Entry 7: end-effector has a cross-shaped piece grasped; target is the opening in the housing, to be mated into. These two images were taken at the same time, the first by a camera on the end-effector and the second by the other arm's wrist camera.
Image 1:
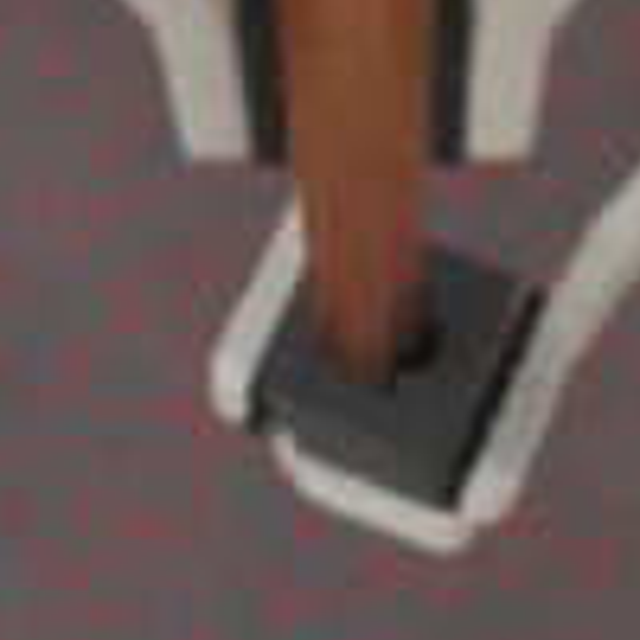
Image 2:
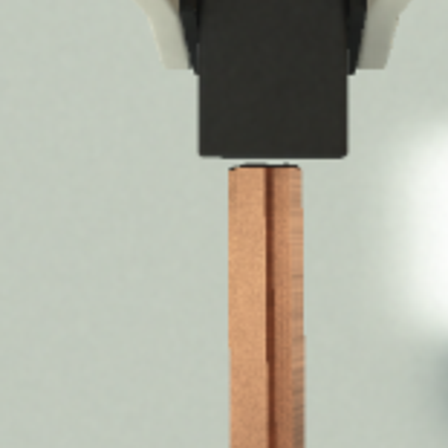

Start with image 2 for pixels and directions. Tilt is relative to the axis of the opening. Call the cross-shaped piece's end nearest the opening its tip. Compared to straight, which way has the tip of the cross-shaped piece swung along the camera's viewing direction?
Away from the camera
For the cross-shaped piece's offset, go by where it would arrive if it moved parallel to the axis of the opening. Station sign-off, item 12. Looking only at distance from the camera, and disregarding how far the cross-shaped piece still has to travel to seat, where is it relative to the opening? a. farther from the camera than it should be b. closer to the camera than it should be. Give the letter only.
a
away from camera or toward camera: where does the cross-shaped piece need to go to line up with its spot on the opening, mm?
toward camera, 1 mm
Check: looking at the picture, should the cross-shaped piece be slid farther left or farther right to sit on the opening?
Farther right
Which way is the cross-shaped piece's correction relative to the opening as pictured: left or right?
Right
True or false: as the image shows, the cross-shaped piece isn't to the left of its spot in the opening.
False
